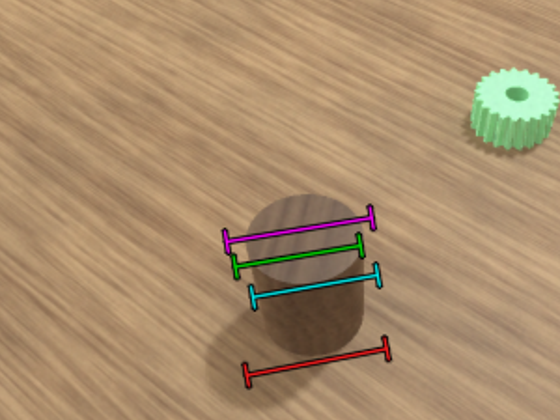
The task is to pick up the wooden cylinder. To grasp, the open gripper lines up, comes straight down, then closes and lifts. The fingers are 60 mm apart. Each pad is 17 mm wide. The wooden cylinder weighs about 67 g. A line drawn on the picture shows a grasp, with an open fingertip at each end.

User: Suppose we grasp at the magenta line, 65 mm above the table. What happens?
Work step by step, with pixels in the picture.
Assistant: Open fingertips: [226, 241] and [371, 217]
Way in: clear.
Between the pads: nothing. They close 8 mm short of it.
Answer: The fingers miss it, and close on air.
